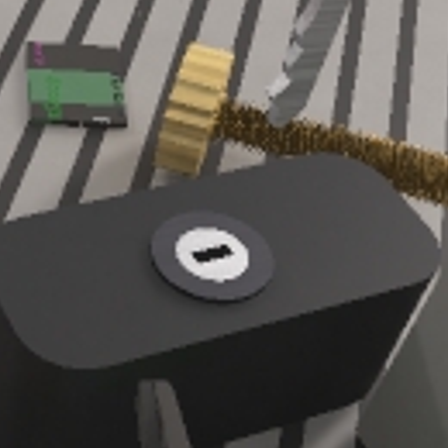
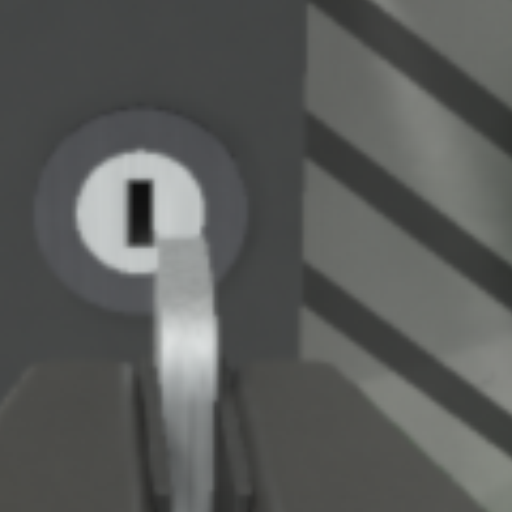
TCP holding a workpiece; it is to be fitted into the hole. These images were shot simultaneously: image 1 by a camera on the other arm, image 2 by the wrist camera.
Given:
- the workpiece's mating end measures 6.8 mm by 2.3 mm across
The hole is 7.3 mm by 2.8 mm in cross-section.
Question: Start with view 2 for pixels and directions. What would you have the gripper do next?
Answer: Swing the workpiece's back end 4° away from the viewer, pivoting on its tip. Shift the workpiece 2.3 mm to the left and 2.1 mm away from the viewer. Then guide it straight in.
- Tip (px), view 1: x=275, y=122
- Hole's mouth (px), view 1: x=212, y=254
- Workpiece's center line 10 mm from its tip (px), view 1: x=298, y=66
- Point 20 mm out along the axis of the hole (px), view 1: x=240, y=165
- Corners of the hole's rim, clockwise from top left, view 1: x=190, y=252, x=226, y=244, x=234, y=255, x=198, y=264
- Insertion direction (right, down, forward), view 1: [-0.07, 0.62, 0.78]
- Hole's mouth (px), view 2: x=140, y=213
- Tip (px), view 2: x=169, y=288
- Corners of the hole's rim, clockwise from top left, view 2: x=125, y=178, x=154, y=178, x=154, y=247, x=126, y=247
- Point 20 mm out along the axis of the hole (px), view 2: x=142, y=276
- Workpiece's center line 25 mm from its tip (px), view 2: x=176, y=373
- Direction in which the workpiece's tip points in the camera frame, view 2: [0.03, -0.28, 0.96]
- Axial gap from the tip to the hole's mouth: 29.8 mm
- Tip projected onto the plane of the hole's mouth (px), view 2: x=162, y=191
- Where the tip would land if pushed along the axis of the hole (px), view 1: x=229, y=259
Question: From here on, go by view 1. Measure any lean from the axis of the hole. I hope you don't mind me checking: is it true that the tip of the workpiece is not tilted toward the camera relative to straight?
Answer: No
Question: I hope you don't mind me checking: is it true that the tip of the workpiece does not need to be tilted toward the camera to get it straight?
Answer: Yes
